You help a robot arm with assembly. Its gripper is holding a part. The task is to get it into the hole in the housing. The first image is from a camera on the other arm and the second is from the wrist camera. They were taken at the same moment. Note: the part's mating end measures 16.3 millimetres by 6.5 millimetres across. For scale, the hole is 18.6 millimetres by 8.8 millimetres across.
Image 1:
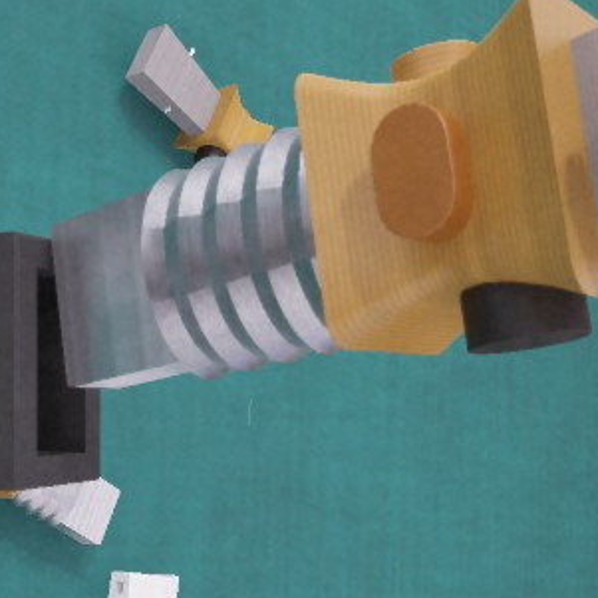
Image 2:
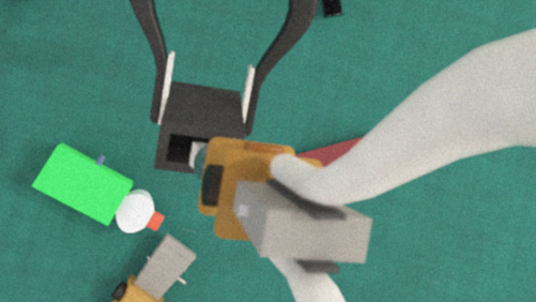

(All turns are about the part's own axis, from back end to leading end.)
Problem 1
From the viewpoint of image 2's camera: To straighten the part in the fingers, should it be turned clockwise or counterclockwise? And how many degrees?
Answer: 3° counterclockwise

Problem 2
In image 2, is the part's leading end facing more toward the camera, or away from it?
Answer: away

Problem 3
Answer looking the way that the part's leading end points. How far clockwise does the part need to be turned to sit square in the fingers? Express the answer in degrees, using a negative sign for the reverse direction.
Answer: -3

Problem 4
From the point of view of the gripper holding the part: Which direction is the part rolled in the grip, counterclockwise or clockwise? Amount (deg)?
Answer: 3° clockwise

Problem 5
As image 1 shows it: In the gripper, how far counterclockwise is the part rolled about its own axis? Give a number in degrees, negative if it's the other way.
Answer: -3
